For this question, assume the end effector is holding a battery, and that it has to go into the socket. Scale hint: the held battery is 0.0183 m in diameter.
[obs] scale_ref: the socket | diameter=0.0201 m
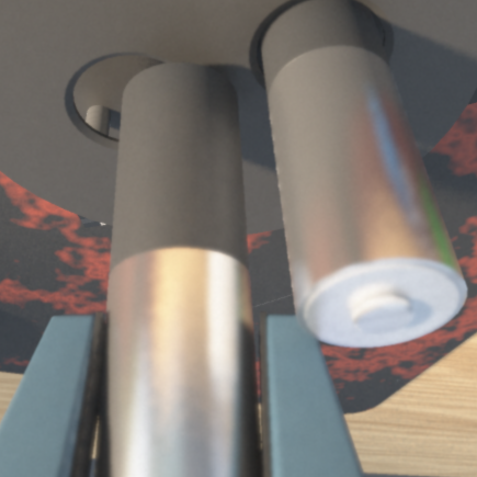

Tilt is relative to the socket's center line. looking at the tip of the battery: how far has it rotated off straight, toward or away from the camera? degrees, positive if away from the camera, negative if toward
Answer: -7°
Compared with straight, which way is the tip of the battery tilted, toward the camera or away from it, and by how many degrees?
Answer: Toward the camera, 7°
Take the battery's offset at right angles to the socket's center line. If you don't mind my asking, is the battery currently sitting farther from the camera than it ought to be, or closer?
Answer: closer
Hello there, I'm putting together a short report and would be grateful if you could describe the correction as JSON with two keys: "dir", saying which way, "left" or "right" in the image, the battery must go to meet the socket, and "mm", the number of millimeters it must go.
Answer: {"dir": "left", "mm": 7}
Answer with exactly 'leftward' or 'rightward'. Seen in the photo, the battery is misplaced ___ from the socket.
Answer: rightward
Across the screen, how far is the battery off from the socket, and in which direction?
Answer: 7 mm to the right
